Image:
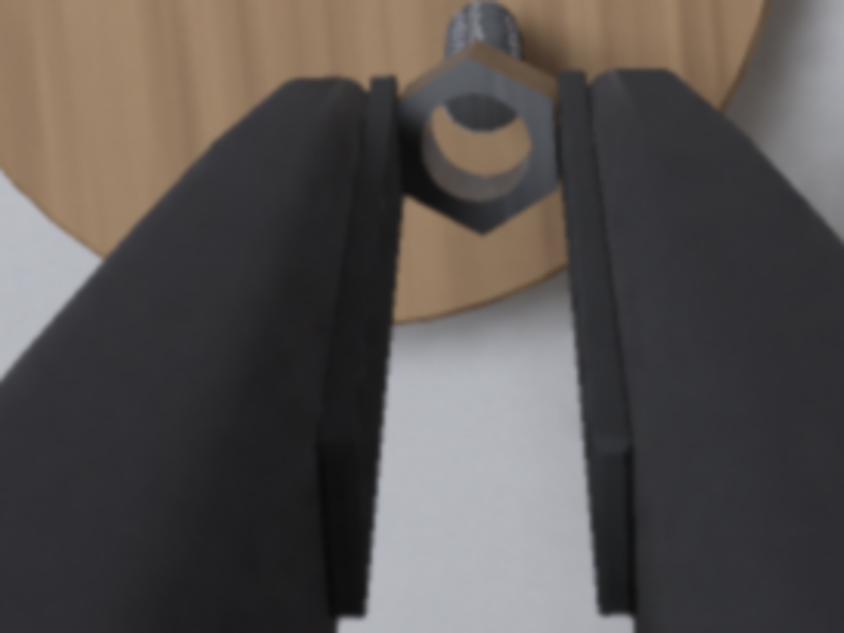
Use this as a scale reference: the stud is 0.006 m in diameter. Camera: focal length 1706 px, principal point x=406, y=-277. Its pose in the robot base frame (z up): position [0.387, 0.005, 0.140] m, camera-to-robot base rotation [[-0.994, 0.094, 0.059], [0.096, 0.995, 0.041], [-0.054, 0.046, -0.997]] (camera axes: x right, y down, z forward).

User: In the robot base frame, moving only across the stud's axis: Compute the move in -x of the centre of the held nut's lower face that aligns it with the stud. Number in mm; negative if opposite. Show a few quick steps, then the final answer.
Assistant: Move right ≈ -0.2 mm, along [-1.00, 0.10, 0.00]
Move down in the image ≈ -0.1 mm, along [0.10, 1.00, 0.00]
x: -0.2 × -1.0 + -0.1 × 0.1 = 0.2 mm
=> -0.2
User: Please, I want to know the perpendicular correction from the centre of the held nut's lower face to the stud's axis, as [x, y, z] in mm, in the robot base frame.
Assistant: [0.2, -0.1, 0.0]
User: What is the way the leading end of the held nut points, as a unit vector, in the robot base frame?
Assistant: [-0.09, 0.00, -1.00]
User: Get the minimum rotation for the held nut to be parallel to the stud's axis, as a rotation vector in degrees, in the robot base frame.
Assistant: [0, -5, 0]
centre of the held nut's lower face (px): x=484, y=123
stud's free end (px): x=481, y=93
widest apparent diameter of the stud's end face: 86 px
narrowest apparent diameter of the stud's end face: 83 px
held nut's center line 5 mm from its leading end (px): x=476, y=146
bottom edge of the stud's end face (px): x=481, y=135
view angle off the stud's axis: 15°
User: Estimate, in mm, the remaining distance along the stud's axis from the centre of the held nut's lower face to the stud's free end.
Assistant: Hard to tell from nearly end-on: probably 5 to 18 mm. A look from the side would help.
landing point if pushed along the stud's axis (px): x=485, y=94
